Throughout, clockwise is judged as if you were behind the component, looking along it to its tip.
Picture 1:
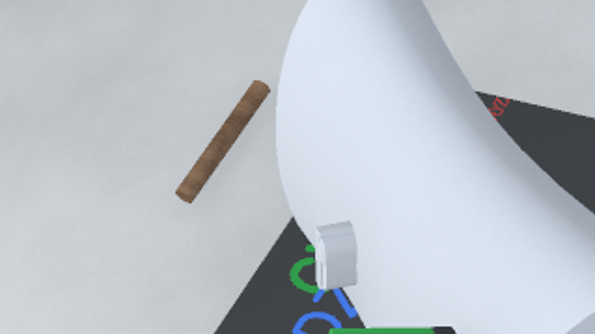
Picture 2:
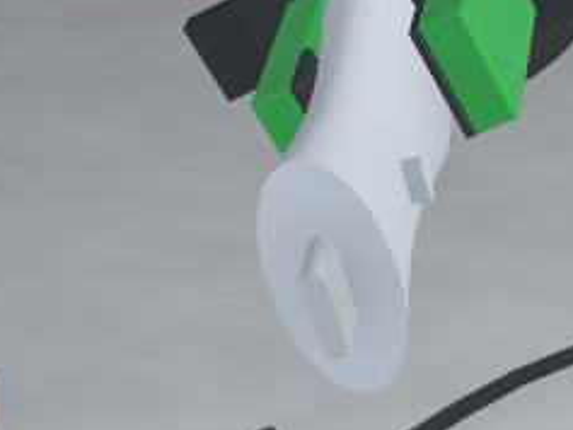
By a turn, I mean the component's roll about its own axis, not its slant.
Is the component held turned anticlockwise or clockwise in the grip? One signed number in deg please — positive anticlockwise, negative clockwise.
12.8

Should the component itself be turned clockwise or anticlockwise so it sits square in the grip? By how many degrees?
Clockwise, 12.8°
